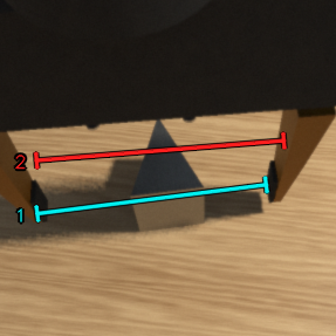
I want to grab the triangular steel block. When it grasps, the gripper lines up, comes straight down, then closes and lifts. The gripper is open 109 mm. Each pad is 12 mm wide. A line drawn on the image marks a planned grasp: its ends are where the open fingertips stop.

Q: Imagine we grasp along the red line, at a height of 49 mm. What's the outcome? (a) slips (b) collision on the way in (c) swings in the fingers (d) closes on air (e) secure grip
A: d
